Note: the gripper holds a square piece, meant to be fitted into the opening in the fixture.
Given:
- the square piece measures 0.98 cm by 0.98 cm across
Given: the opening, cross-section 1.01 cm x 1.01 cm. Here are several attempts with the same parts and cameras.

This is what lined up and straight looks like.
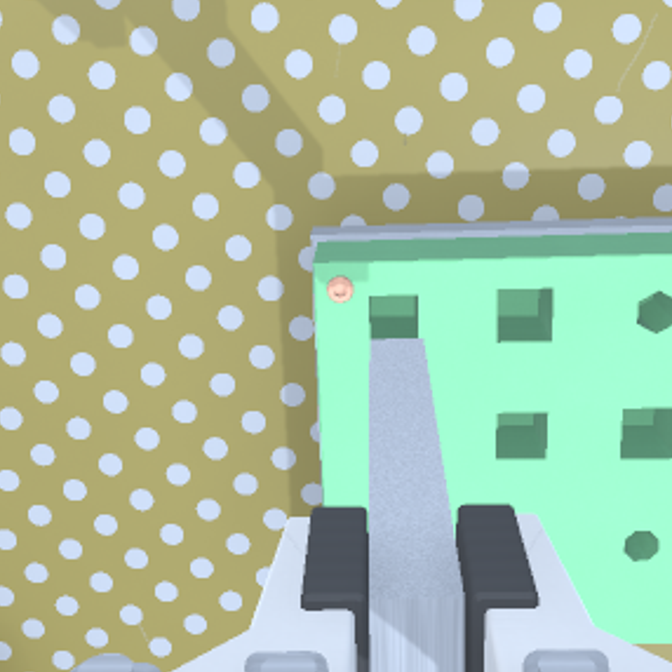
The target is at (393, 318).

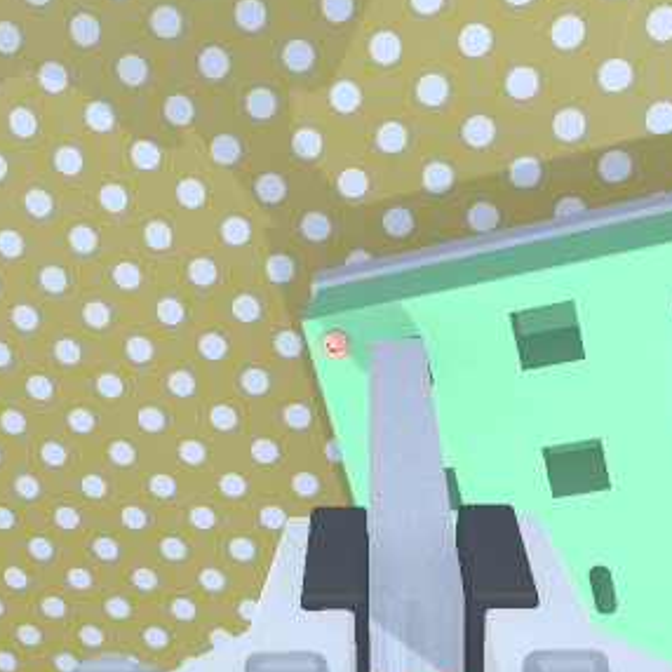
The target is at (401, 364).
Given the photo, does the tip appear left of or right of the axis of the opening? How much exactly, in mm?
0.8 mm left
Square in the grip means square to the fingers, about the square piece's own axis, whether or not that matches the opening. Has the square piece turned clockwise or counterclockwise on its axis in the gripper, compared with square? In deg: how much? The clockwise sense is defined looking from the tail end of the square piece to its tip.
0°
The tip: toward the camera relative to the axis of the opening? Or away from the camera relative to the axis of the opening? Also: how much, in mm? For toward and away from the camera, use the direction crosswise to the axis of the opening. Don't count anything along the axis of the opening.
1.5 mm toward
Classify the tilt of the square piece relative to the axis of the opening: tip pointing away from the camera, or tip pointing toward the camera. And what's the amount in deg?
4° away
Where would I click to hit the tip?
(396, 364)

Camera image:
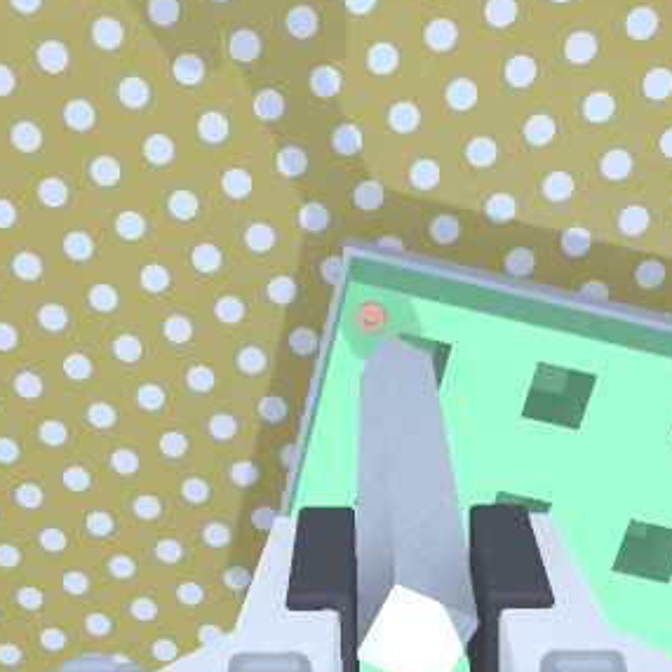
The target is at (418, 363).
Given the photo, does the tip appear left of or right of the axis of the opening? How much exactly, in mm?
4.4 mm left
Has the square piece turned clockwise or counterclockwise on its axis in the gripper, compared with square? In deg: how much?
27° clockwise
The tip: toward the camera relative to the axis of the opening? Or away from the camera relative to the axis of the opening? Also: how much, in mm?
1.8 mm toward
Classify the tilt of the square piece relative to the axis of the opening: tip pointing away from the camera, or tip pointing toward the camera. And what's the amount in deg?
0°
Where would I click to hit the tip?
(395, 365)

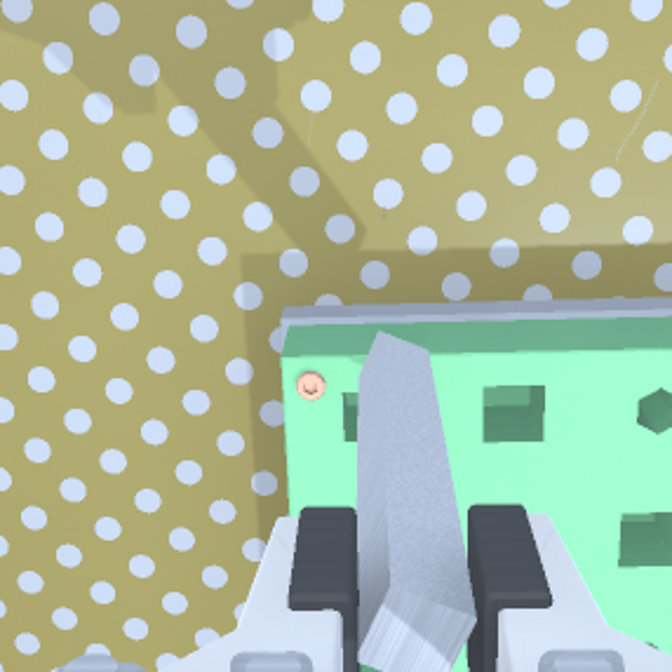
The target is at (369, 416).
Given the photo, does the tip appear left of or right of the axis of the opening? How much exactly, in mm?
4.6 mm right
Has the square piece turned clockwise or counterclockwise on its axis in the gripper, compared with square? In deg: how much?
24° clockwise
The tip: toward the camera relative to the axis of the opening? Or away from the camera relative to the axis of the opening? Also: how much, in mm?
12.0 mm toward
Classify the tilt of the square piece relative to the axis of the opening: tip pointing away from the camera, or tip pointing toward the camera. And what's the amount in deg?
0°
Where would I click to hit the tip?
(393, 363)

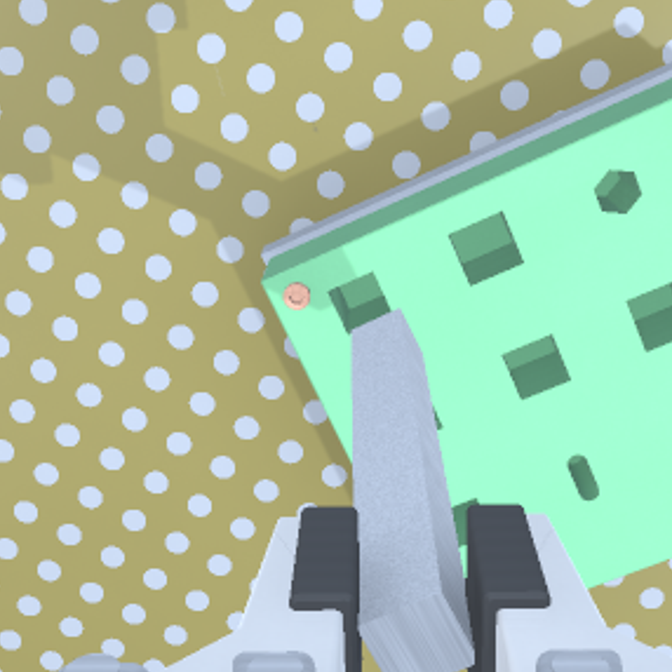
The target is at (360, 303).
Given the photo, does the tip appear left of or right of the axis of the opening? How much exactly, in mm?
5.0 mm right
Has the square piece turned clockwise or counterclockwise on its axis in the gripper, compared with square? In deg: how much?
25° counterclockwise
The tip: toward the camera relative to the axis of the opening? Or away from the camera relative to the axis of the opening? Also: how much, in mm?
0.9 mm away
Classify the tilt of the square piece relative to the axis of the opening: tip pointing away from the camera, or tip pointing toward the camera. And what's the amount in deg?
3° toward
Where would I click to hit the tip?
(386, 341)
